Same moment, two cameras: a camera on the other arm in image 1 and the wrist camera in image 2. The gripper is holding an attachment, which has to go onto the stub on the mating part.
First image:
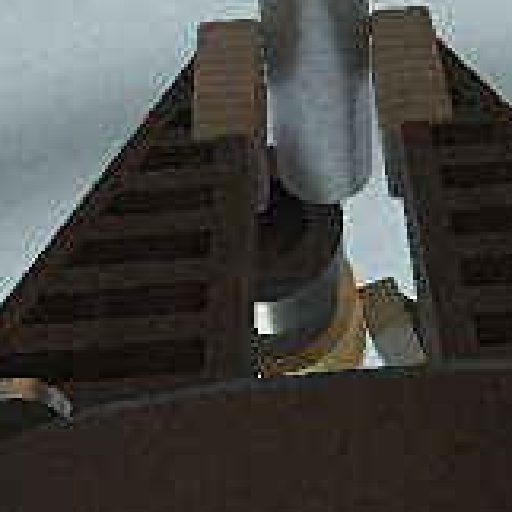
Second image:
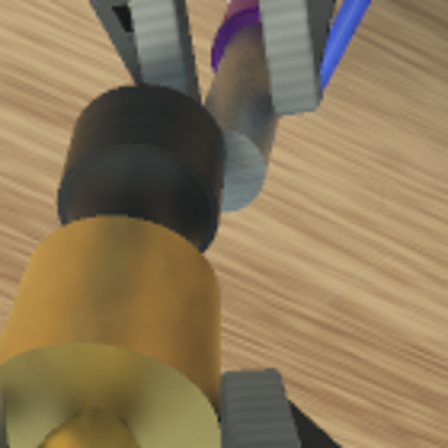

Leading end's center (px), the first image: (257, 220)
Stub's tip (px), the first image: (325, 165)
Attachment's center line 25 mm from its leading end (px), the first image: (271, 288)
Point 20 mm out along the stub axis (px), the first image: (333, 263)
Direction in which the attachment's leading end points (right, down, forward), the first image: [0.01, -0.45, -0.89]
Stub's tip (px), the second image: (222, 171)
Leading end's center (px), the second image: (148, 151)
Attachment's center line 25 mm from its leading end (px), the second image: (125, 281)
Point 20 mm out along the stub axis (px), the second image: (202, 235)
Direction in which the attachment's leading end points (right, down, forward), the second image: [0.11, -0.80, 0.59]
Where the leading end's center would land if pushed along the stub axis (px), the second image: (152, 143)
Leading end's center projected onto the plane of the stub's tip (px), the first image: (255, 205)
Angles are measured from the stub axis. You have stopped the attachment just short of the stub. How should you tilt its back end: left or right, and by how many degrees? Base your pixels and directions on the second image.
Left, 8°
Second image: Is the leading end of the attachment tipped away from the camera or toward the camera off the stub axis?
Toward
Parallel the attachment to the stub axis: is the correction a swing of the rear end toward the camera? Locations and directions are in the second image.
Yes
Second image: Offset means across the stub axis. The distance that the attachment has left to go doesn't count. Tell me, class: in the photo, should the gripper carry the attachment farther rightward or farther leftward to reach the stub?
It should carry it farther rightward.
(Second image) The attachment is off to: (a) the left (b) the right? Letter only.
a
